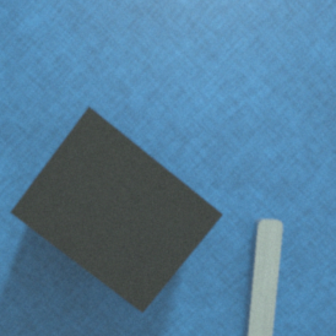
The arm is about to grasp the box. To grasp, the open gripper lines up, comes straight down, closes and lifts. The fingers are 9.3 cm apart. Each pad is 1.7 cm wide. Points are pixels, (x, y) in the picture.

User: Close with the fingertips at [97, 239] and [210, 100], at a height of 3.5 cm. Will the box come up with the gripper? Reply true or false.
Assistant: false
